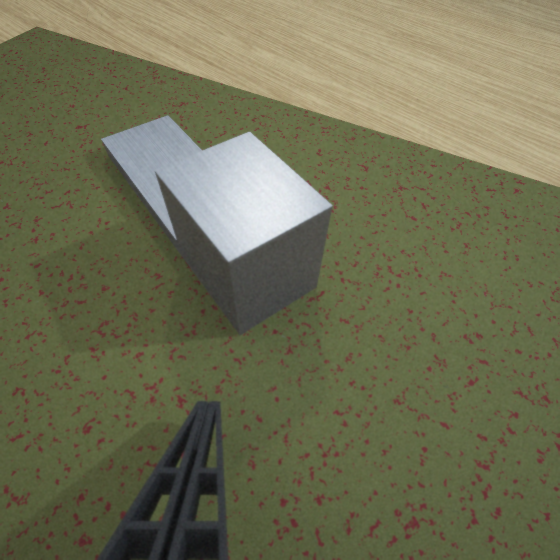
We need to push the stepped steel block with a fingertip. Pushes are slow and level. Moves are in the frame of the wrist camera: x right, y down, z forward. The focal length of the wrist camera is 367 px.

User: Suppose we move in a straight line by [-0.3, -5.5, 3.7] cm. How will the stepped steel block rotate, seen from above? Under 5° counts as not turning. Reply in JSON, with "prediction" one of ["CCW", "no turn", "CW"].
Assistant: {"prediction": "CCW"}

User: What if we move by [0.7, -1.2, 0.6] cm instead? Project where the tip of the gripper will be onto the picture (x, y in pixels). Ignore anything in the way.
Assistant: [231, 364]

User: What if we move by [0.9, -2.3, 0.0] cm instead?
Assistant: [238, 337]
